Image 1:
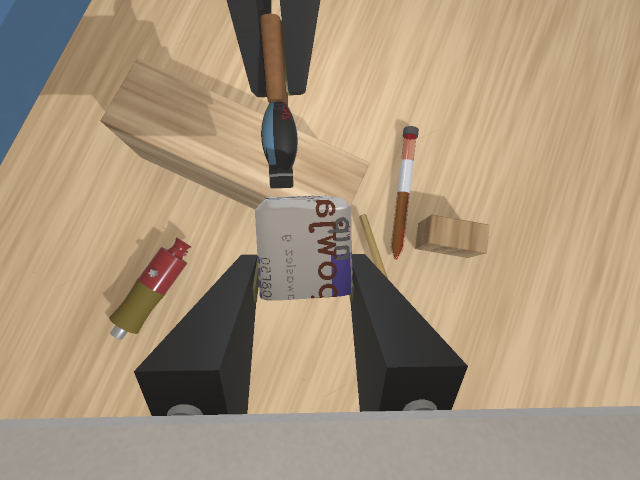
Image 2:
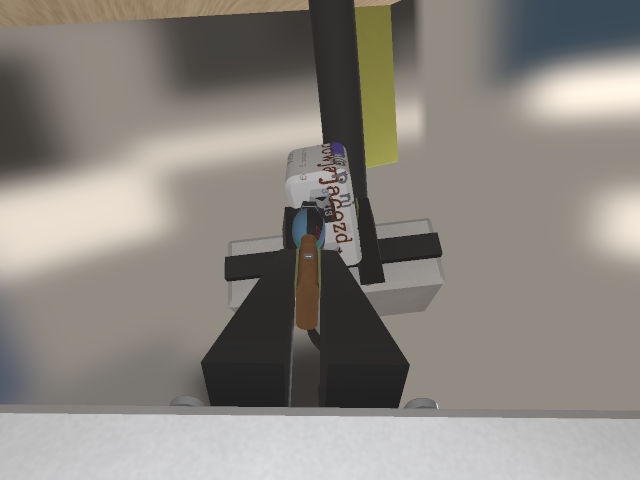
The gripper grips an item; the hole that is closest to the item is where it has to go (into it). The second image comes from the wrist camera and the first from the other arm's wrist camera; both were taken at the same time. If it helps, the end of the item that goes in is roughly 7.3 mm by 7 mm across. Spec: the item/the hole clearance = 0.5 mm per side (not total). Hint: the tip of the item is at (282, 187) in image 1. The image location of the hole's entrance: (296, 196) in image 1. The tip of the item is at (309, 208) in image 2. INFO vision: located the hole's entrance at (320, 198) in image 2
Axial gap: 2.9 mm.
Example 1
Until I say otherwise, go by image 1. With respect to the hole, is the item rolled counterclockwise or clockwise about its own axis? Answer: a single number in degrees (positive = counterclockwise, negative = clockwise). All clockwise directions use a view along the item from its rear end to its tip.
-12

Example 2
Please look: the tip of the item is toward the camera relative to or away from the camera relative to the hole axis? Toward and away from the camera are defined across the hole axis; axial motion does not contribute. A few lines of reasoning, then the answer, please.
Image 1: tip at (282, 187), hole at (296, 196)
Image 2: tip at (309, 208), hole at (320, 198)
Let g be the gap along the axis, d the offset away from image 1's camera, and s the offset to the right in image 1
s ≈ -4.2 mm
In image 1 it looks 2.9 mm out along the axis: 1.0 g + 0.02 d = 2.9
In image 2 it looks 3.5 mm out along the axis: 0.52 g - 0.85 d - 0.09 s = 3.5
Solving: g = 2.9 mm, d = -1.9 mm
So: toward

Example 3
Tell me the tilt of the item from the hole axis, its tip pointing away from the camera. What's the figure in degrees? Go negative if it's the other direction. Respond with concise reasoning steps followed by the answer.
If it were straight, the item would be seen about 90° from end-on
It's seen about 92° from end-on
Its rear end leans 92 - 90 = 2° away from the camera, so its tip points toward the camera
So: -2

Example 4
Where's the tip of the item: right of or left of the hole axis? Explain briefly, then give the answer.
Tip at (282, 187), hole at (296, 196)
Gap along the axis ≈ 2.9 mm
Pushed straight in, it lands at (282, 197)
Its miss has a component of 13.5 px left
Scale that way ≈ 3.21 px/mm
Offset = 13.5 / 3.21 = 4.2 mm
So: left
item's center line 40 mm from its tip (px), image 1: (275, 52)
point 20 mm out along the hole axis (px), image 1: (293, 131)
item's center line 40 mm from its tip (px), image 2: (307, 287)
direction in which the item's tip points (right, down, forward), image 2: [-0.01, -0.58, 0.81]
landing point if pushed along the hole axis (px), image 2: (309, 204)

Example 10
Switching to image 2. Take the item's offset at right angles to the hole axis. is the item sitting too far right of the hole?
no
